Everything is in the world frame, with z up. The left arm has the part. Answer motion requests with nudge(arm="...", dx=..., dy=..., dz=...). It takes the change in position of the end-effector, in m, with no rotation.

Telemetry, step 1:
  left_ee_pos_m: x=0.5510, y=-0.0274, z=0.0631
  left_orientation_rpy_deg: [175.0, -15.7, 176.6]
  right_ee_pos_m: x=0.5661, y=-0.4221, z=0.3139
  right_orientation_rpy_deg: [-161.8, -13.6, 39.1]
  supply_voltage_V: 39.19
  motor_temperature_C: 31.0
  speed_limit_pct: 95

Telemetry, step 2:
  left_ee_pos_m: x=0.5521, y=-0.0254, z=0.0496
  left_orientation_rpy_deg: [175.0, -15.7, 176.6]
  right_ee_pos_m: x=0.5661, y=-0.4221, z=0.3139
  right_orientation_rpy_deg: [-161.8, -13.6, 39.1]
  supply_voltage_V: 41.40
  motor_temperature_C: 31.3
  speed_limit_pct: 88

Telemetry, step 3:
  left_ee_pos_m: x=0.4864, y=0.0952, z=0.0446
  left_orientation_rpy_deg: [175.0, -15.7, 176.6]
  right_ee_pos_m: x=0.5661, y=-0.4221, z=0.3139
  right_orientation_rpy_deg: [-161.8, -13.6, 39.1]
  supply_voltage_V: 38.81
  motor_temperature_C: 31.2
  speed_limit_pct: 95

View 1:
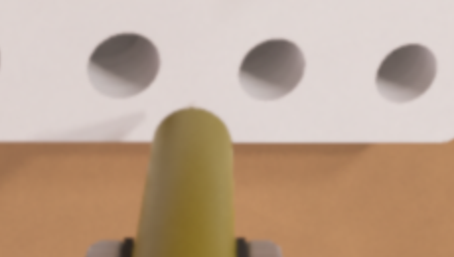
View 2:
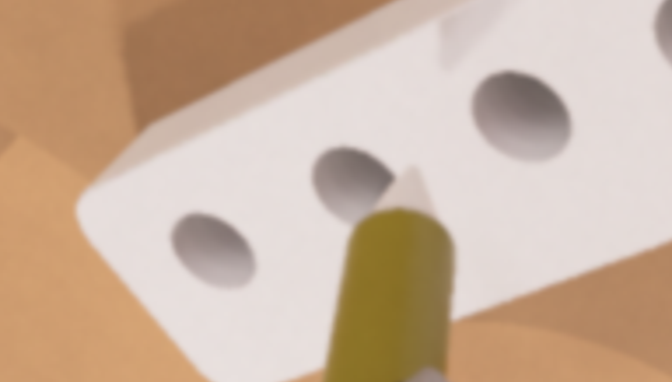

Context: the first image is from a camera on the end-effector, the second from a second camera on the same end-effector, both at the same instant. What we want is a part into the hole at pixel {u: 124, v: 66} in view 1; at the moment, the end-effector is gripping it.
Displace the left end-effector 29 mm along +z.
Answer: nudge(arm="left", dx=0.0000, dy=0.0000, dz=0.0290)
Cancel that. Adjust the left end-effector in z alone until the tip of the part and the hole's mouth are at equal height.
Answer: nudge(arm="left", dx=0.0000, dy=0.0000, dz=-0.0089)
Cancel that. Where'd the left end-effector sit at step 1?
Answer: x=0.5510, y=-0.0274, z=0.0631
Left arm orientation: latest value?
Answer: [175.0, -15.7, 176.6]
